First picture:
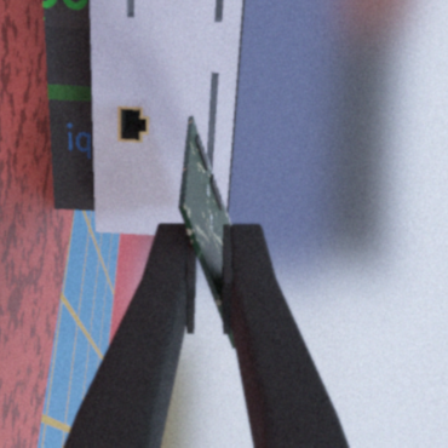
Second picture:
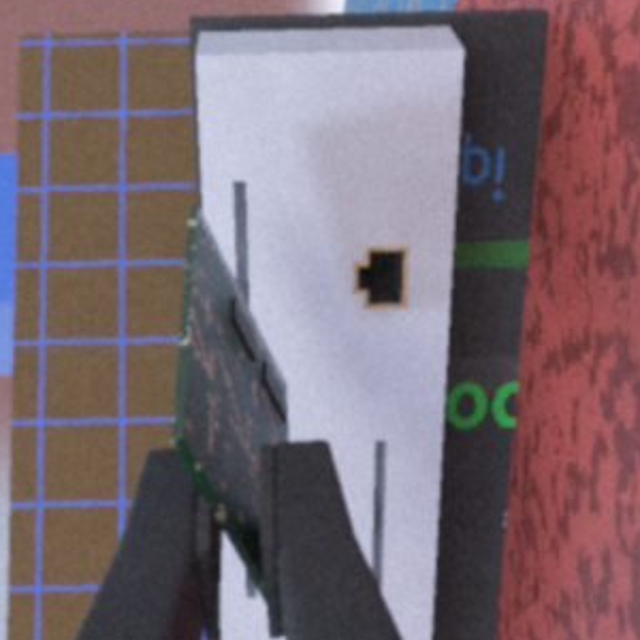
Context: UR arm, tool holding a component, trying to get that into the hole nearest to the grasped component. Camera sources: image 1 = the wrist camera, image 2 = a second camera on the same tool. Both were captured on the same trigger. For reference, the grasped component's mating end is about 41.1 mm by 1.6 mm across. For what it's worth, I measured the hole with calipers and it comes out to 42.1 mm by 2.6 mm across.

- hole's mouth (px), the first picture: (211, 128)
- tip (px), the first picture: (210, 172)
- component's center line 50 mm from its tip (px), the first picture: (209, 248)
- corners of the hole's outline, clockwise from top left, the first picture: (211, 72), (219, 72), (212, 181), (205, 180)
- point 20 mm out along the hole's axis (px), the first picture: (211, 154)
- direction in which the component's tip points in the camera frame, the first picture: [0.00, -0.36, 0.93]
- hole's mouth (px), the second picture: (242, 280)
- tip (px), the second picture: (240, 298)
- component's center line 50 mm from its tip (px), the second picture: (240, 476)
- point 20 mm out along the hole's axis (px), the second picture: (241, 326)
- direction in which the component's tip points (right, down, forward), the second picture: [-0.01, -0.52, 0.85]
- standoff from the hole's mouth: 2.1 cm
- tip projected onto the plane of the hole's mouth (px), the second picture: (241, 252)
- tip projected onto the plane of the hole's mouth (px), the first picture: (211, 144)
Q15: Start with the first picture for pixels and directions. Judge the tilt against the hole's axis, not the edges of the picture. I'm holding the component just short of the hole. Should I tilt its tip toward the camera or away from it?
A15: Toward the camera.
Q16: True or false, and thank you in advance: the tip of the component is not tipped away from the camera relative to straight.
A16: False
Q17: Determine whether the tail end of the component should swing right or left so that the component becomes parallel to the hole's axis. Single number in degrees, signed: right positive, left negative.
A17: 0
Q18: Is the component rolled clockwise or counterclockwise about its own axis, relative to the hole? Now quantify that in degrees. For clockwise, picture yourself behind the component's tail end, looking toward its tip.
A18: counterclockwise, 21°
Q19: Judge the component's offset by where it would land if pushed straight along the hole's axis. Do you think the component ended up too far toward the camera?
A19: No
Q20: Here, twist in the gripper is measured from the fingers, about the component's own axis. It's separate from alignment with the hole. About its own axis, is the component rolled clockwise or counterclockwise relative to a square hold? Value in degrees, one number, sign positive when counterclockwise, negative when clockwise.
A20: 19
